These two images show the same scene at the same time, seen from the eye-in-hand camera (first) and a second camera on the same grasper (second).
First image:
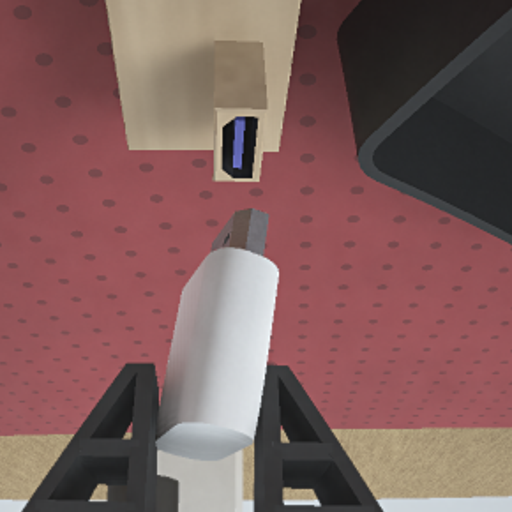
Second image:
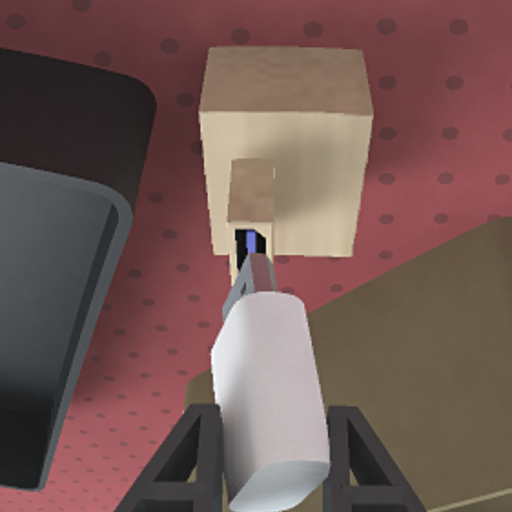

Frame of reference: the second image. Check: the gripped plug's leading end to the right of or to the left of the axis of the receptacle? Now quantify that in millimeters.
0.3 mm left

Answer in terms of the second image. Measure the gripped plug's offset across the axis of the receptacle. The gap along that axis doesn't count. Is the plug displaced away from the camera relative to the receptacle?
No

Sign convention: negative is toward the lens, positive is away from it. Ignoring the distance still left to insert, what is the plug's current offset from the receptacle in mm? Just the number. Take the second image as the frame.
-6.8

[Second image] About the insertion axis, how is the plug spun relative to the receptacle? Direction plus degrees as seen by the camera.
CW 19°

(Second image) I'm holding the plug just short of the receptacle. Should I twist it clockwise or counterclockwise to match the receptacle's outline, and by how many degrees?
Counterclockwise, 19 degrees.

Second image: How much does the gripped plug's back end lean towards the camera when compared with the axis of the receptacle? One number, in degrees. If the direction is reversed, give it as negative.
0

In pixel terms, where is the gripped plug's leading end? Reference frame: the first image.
(237, 231)

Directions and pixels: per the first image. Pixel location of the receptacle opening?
(238, 149)

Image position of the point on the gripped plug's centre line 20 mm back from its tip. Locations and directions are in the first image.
(217, 347)

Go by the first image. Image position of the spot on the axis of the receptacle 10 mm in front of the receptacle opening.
(239, 199)

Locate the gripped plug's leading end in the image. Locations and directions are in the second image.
(248, 282)

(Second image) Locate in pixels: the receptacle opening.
(251, 257)

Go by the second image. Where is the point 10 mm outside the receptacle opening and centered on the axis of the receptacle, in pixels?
(249, 303)

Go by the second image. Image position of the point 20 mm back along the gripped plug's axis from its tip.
(264, 394)

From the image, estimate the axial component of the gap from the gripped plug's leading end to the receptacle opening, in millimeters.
11.1

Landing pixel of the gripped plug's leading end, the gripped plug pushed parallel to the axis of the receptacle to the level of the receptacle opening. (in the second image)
(250, 230)

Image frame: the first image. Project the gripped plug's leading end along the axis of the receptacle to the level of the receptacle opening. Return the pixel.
(236, 176)

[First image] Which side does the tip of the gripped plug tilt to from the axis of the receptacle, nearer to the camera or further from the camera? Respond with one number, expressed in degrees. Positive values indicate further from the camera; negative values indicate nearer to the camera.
1

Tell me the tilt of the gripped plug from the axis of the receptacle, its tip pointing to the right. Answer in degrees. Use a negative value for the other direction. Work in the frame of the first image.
8

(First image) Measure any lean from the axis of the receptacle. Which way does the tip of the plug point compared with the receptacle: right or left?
Right
